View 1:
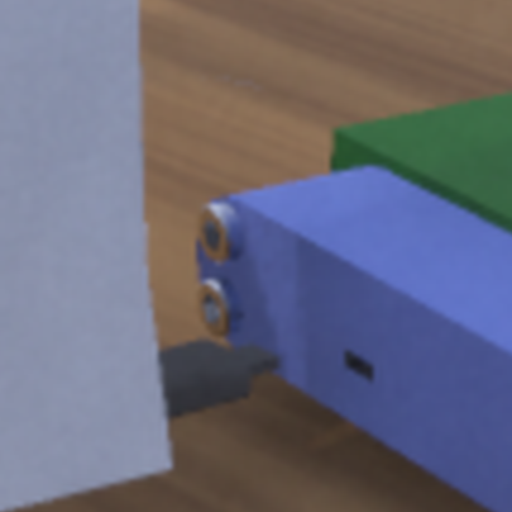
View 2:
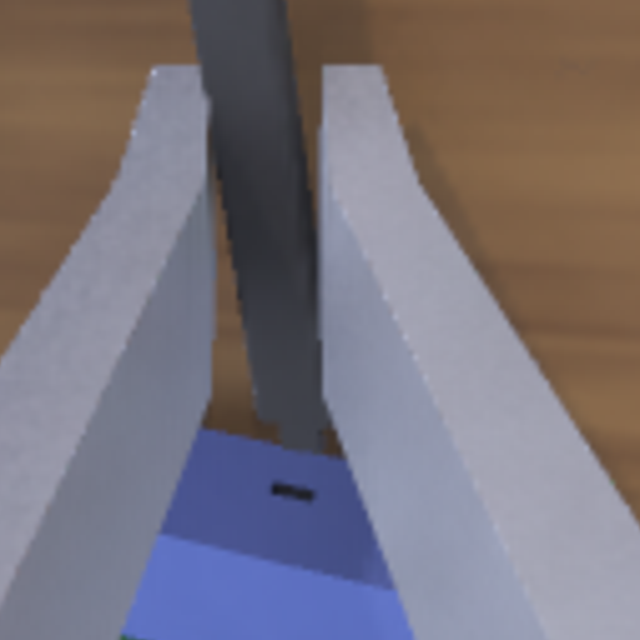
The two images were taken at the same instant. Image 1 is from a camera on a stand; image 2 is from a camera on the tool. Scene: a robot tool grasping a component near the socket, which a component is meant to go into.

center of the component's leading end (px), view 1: (266, 355)
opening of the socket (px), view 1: (358, 365)
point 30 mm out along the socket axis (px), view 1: (60, 440)
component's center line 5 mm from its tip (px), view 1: (220, 368)
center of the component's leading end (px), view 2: (303, 448)
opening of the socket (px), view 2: (292, 492)
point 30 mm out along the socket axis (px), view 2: (283, 250)
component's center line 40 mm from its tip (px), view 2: (250, 91)
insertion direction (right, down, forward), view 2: [0.04, 0.84, 0.54]
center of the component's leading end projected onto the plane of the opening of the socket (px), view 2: (306, 511)
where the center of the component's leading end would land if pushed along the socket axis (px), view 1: (345, 336)
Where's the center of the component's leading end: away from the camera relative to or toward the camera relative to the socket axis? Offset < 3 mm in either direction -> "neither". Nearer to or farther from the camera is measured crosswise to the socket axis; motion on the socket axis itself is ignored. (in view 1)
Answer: neither
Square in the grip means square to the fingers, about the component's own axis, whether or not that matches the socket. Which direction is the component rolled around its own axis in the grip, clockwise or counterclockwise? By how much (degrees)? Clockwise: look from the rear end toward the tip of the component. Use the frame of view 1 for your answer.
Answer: Hard to tell from this view: probably between 35° clockwise and 5° clockwise. I'd look again from closer, or from another side.
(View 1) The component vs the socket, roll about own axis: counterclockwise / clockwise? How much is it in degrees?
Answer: Hard to tell from this view: somewhere between 14° clockwise and 16° counterclockwise. A closer look or another angle would help.
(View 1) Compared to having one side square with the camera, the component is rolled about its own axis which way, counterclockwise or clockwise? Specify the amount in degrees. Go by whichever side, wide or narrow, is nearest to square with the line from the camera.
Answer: Hard to tell from this view: somewhere between 52° clockwise and 5° clockwise. A closer look or another angle would help.
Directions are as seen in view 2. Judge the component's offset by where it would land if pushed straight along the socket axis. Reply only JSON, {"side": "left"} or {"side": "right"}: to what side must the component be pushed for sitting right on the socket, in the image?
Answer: {"side": "left"}
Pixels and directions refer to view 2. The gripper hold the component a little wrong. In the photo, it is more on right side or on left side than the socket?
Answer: Right side
